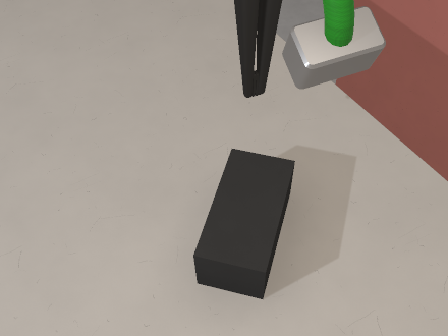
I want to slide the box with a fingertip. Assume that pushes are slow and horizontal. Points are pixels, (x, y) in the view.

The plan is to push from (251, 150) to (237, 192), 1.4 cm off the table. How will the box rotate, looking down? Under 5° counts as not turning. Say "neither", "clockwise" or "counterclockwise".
counterclockwise
